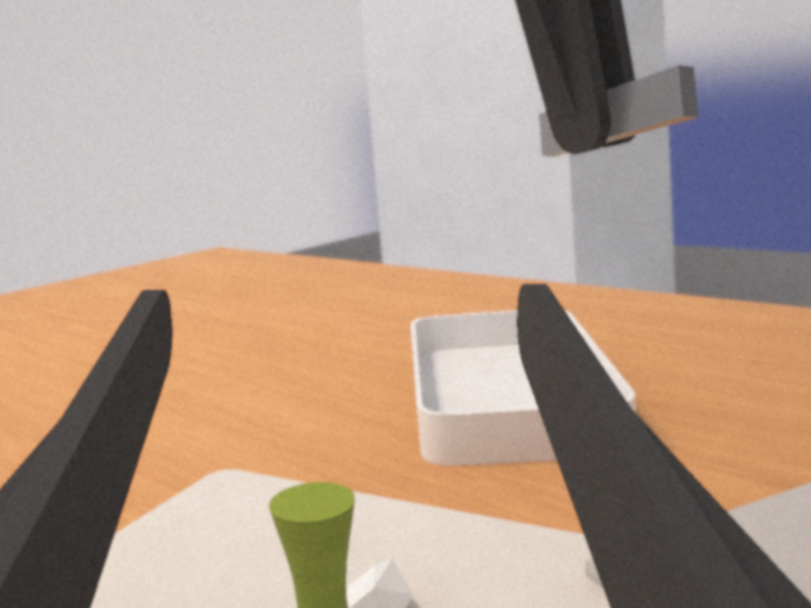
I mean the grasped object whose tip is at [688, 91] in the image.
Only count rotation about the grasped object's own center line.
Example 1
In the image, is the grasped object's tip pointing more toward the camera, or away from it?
Toward
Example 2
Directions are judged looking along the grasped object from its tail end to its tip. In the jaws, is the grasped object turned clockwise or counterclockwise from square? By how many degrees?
12° counterclockwise
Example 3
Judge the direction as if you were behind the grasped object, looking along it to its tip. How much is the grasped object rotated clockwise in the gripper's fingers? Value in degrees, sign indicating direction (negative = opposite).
-12
